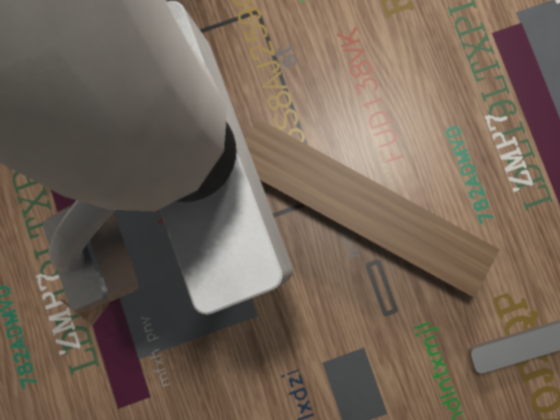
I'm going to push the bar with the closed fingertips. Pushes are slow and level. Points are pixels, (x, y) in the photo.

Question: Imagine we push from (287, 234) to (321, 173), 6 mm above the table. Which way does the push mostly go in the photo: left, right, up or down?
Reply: up

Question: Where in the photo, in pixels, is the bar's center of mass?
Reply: (364, 207)

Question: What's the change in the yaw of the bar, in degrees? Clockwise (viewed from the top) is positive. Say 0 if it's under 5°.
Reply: 17
